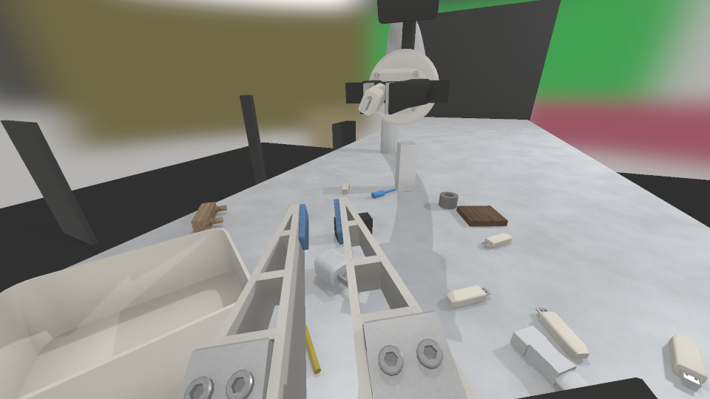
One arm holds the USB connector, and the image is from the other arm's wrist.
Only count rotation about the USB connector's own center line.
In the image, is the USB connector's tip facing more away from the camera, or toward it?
toward

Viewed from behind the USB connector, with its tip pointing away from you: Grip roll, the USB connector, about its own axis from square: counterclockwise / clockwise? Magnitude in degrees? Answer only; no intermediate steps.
counterclockwise, 26 degrees
